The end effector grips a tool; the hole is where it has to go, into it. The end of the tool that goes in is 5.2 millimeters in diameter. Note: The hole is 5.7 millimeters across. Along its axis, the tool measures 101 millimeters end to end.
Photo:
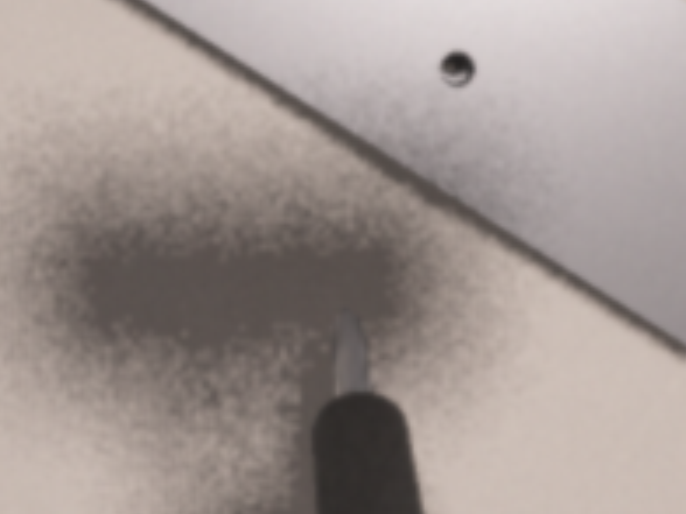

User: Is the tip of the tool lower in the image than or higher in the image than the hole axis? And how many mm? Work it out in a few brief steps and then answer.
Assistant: Tip at (345, 309), hole at (457, 69)
Gap along the axis ≈ 24.0 mm
Pushed straight in, it lands at (349, 270)
Its miss has a component of 201.8 px down in the image
Scale that way ≈ 6.14 px/mm
Offset = 201.8 / 6.14 = 32.9 mm
Final answer: 32.9 mm lower

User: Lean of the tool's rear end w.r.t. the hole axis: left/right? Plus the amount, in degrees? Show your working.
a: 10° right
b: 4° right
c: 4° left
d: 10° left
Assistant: Tip at (345, 309)
50 mm back along its center line: (365, 474)
If it were straight, that would be at (332, 422)
The difference has a component of 31.7 px right
At about 8.27 px/mm, that's 31.7 / 8.27 = 3.8 mm
Its rear end leans asin(3.8 / 50) = 4° that way, so its tip points left
Final answer: b

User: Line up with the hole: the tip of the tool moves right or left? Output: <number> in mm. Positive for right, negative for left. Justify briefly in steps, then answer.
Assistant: Tip at (345, 309), hole at (457, 69)
Gap along the axis ≈ 24.0 mm
Pushed straight in, it lands at (349, 270)
Its miss has a component of 107.2 px left
Scale that way ≈ 6.13 px/mm
Offset = 107.2 / 6.13 = 17.5 mm
Final answer: +17.5

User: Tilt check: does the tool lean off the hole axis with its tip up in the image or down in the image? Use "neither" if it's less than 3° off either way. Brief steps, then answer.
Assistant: Tip at (345, 309)
50 mm back along its center line: (365, 474)
If it were straight, that would be at (332, 422)
The difference has a component of 53.8 px down in the image
At about 7.71 px/mm, that's 53.8 / 7.71 = 7.0 mm
Its rear end leans asin(7.0 / 50) = 8° that way, so its tip points up in the image
Final answer: Up
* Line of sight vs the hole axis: 7°
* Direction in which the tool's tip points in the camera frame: [-0.08, -0.49, 0.87]
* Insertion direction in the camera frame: [0.00, -0.37, 0.93]
